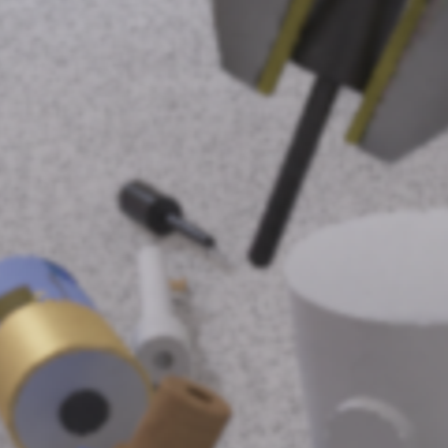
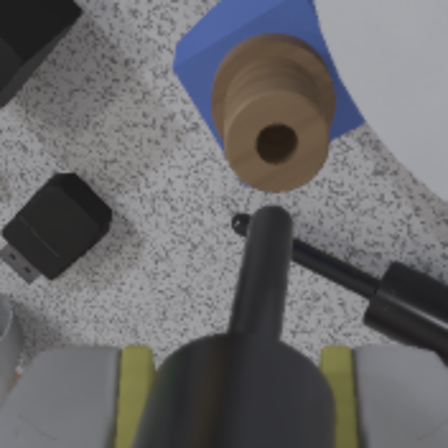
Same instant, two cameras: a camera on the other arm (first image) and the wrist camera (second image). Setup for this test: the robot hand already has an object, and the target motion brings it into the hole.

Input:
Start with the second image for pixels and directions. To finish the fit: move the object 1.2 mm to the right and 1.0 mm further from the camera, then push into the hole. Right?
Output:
No. Swing the object's tail end 6° to the right, pivoting on its tip. Then make that move, and push it straight in.
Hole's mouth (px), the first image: (199, 394)
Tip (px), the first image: (256, 268)
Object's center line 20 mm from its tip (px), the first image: (298, 159)
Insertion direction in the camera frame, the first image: [-0.49, 0.85, 0.19]
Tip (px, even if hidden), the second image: (273, 217)
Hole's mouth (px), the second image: (277, 144)
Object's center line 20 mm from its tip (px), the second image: (257, 315)
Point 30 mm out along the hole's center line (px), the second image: (287, 248)
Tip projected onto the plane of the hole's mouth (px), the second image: (267, 137)
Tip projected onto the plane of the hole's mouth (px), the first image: (193, 389)

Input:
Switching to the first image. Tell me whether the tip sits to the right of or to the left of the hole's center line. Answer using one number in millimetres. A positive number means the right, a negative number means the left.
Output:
-1.3

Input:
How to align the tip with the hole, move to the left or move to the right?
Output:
Right
